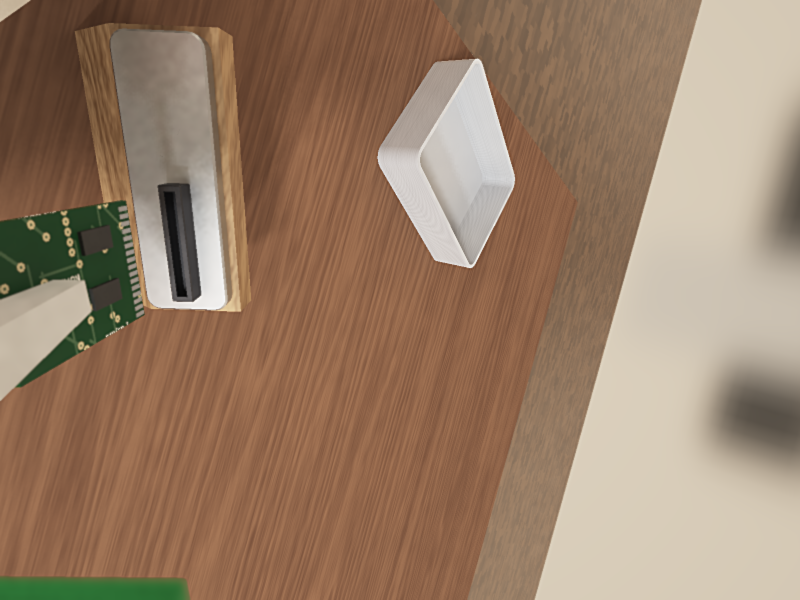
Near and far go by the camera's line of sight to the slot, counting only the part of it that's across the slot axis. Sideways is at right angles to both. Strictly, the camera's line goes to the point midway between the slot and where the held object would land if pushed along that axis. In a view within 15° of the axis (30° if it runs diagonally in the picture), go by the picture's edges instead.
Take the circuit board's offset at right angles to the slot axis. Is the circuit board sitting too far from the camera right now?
Yes

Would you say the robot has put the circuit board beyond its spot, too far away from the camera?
Yes

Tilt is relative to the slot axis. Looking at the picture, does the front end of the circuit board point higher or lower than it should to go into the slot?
lower

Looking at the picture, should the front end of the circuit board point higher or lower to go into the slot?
higher

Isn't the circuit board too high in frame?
Yes

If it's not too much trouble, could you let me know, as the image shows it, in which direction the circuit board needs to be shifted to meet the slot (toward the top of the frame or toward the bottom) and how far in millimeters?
Toward the bottom of the frame, 1.8 mm

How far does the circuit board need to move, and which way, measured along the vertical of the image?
1.8 mm toward the bottom

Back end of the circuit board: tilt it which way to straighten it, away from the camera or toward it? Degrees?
Toward the camera, 3°

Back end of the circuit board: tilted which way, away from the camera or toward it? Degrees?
Away from the camera, 3°

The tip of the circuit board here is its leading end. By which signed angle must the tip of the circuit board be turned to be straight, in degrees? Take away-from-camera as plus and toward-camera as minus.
+3°
